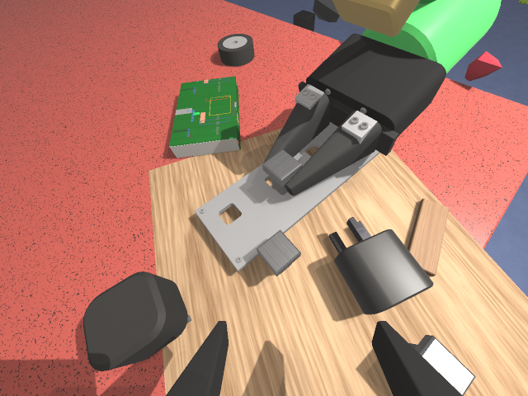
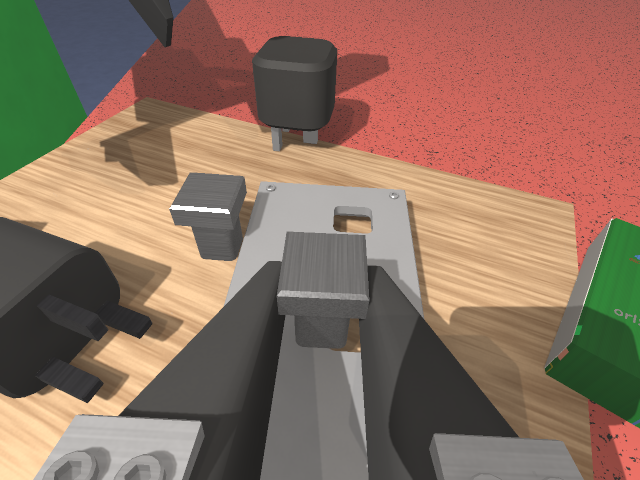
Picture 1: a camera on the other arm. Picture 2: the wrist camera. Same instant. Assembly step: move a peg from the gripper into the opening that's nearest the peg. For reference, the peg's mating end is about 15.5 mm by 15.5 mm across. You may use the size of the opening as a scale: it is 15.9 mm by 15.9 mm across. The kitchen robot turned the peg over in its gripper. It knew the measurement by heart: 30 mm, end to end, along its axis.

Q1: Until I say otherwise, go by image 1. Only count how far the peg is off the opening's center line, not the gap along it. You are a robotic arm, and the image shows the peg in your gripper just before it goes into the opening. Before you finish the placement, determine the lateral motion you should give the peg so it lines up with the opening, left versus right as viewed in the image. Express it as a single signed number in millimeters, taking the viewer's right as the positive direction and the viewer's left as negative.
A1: -6 mm
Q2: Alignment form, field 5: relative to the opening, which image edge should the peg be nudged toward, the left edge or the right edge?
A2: Left edge
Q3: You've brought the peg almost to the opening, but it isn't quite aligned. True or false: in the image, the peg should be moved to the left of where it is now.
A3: True
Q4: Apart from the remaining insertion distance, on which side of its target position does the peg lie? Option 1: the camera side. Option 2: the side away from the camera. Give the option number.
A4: 1
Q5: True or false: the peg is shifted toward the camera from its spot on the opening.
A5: True
